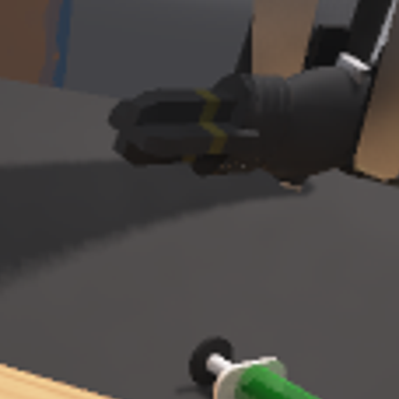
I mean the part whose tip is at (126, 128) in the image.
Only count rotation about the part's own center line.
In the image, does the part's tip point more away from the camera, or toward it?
Toward

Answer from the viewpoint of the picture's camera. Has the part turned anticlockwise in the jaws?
No
